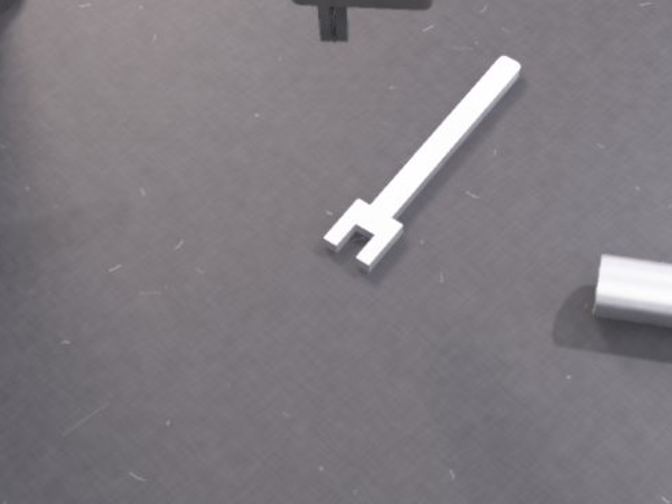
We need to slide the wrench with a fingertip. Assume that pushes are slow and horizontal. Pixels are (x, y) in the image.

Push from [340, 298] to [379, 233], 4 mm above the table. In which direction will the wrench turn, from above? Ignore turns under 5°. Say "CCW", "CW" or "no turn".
no turn
